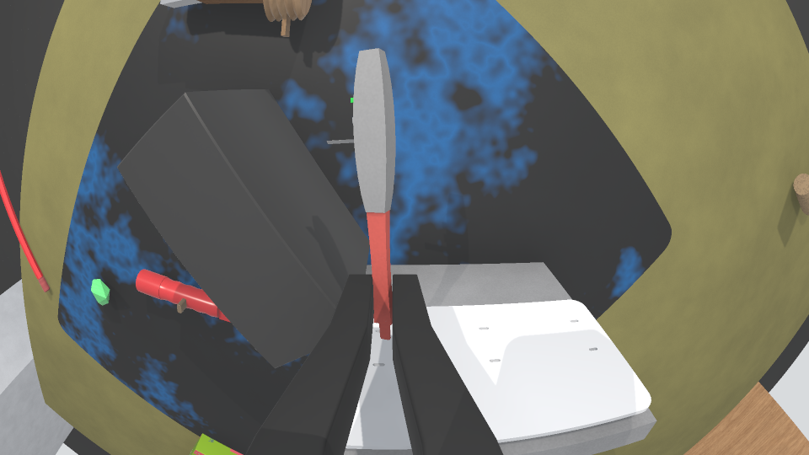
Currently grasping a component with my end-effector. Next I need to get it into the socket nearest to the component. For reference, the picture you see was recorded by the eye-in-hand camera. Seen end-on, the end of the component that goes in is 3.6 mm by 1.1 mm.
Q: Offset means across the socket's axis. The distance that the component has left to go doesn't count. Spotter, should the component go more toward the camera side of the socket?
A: Yes
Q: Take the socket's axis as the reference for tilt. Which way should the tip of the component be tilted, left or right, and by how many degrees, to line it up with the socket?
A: Left, 2 degrees
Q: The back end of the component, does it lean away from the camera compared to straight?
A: Yes
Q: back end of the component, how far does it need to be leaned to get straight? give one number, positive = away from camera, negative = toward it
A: -7°
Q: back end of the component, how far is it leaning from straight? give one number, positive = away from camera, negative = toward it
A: +7°
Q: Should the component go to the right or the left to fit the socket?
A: It should go to the left.
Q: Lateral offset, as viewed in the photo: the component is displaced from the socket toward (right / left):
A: Right
